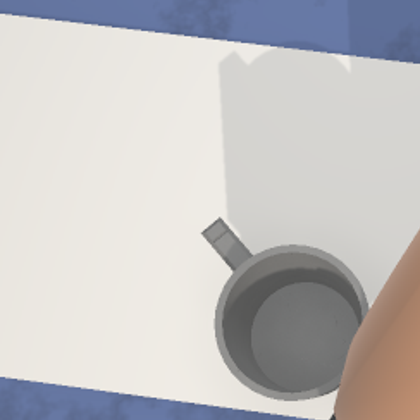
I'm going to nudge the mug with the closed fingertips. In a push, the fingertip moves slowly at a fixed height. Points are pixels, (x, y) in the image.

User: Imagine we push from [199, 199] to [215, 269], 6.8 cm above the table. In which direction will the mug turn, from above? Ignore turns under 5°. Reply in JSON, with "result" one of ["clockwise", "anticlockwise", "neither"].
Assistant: {"result": "anticlockwise"}
